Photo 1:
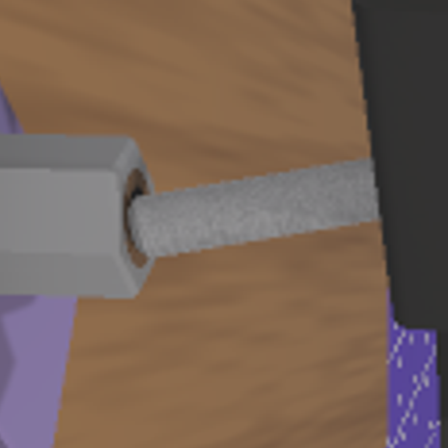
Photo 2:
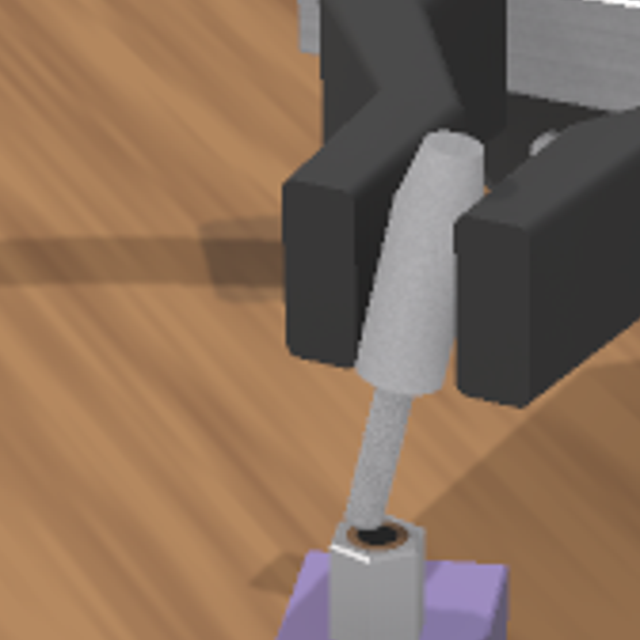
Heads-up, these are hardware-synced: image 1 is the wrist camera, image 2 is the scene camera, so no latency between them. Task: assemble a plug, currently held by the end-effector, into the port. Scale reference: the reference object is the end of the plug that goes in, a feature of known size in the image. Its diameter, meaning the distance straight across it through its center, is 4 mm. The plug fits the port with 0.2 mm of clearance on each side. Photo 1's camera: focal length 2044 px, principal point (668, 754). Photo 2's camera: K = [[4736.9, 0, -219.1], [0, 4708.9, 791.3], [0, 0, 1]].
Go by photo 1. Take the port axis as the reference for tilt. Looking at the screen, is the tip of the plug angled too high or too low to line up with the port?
Too low
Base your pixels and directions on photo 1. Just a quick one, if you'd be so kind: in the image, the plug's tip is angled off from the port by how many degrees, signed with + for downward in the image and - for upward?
+11°
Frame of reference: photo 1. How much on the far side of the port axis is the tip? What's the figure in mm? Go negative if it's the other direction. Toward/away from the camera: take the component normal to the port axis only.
-2.3
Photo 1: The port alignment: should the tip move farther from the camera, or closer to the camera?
Farther
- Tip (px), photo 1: (134, 229)
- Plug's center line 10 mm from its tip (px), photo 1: (284, 204)
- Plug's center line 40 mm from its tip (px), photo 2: (445, 181)
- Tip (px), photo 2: (362, 523)
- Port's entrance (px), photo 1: (137, 218)
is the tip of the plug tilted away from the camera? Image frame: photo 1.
no
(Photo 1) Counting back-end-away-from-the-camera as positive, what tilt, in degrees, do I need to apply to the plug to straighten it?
-5 degrees
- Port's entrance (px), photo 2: (377, 535)
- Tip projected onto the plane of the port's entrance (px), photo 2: (362, 527)
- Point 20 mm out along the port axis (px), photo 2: (377, 365)
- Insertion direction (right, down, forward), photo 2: [0.07, 0.84, 0.53]
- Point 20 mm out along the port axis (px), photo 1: (435, 227)
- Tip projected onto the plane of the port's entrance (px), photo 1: (128, 228)
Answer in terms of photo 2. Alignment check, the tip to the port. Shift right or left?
Right
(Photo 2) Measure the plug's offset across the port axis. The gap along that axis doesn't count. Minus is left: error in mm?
-1.6 mm
